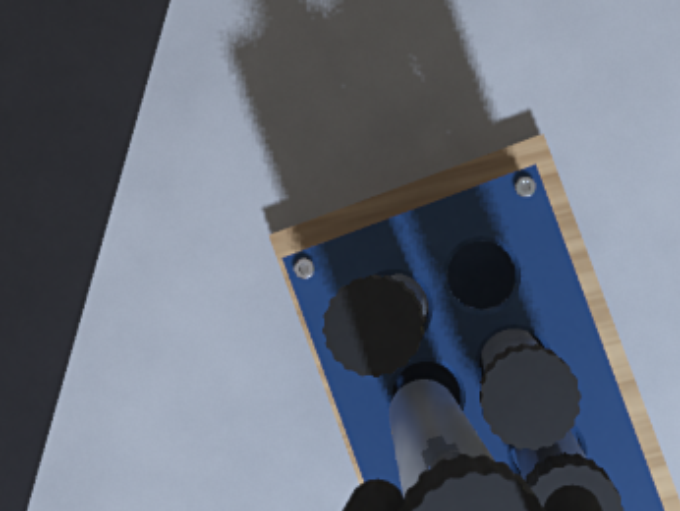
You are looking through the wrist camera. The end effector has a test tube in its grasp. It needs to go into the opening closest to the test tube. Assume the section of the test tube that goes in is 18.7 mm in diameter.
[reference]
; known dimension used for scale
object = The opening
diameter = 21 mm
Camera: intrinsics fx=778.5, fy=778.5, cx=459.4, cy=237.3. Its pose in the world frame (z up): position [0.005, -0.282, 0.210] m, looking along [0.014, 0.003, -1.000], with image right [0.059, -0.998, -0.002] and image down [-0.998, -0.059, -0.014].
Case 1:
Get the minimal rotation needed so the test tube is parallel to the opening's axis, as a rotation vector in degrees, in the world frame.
[-8, -1, 0]
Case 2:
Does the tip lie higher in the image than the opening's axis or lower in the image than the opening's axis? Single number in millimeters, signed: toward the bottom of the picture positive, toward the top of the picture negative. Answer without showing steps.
+0.4
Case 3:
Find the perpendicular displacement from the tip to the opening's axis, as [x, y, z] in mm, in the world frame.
[0.4, 0.0, 0.0]
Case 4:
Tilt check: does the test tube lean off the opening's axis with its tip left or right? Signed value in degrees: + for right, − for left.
-8
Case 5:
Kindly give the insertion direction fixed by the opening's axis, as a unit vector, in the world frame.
[0.00, 0.00, -1.00]
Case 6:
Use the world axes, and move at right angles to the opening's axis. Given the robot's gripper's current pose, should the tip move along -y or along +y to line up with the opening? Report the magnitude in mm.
0.0 mm
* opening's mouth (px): [426, 396]
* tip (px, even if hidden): [422, 413]
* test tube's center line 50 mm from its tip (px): [442, 462]
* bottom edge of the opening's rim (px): [426, 431]
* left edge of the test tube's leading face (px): [391, 413]
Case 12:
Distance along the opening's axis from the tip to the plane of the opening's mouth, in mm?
Unclear from nearly end-on: about 9 to 34 mm. A look from the side would settle it.
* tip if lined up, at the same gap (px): [422, 411]
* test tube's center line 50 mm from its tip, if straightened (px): [410, 463]
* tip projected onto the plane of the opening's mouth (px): [426, 398]
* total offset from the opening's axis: 0.4 mm
